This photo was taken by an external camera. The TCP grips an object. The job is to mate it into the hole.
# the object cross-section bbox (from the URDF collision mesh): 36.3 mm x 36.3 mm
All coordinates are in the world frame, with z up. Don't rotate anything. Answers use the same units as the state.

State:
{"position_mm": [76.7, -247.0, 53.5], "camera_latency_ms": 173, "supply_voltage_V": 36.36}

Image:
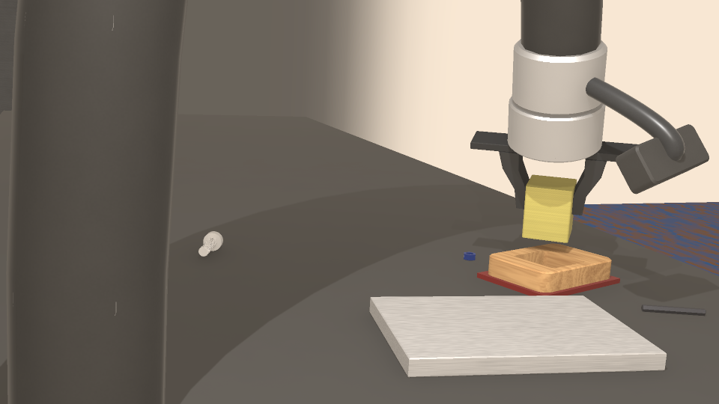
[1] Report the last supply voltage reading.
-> 36.36 V
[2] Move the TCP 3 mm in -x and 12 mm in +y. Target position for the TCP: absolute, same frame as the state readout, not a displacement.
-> [73.7, -235.0, 53.5]
